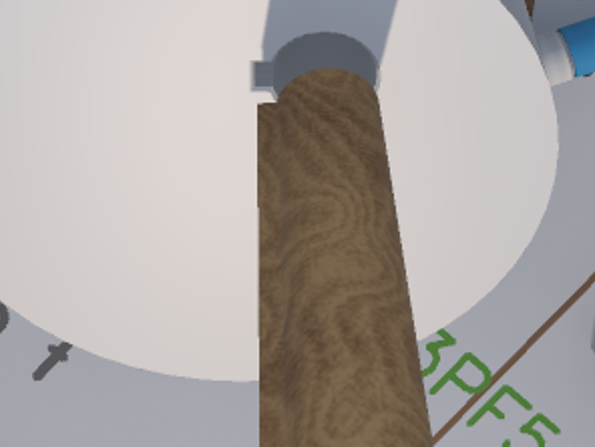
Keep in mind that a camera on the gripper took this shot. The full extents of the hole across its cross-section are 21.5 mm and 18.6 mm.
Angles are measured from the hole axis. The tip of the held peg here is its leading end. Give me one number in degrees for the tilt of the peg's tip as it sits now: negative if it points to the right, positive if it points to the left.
+3°

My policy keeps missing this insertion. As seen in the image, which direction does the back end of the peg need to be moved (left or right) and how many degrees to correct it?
Left, 3 degrees

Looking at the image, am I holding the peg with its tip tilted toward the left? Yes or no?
Yes

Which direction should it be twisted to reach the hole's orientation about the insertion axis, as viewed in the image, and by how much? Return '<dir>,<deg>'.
clockwise,4

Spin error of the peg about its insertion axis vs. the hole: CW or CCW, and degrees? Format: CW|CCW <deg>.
CCW 4

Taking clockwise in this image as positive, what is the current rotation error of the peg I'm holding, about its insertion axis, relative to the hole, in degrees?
-4°

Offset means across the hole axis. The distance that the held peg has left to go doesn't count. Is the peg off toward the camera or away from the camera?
away from the camera
